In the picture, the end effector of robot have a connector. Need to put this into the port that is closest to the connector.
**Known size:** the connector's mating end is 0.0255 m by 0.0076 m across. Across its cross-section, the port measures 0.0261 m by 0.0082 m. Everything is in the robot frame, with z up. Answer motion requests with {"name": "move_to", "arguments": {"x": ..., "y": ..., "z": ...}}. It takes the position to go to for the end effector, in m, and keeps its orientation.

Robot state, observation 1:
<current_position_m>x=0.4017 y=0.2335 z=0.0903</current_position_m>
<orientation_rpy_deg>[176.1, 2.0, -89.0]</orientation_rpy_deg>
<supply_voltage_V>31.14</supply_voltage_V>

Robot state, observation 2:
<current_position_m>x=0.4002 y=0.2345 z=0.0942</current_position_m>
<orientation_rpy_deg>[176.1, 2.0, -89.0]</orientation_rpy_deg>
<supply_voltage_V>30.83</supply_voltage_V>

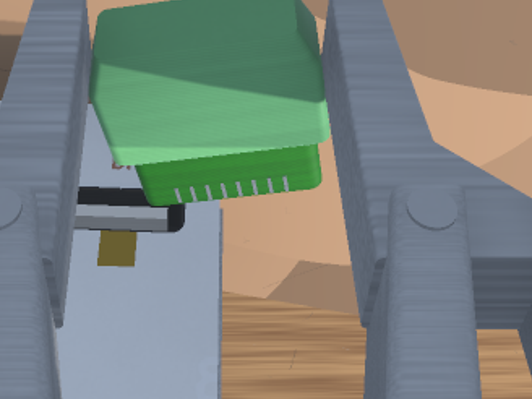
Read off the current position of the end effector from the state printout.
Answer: x=0.4002 y=0.2345 z=0.0942
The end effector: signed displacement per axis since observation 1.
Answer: x=-0.0015 y=0.0010 z=0.0039
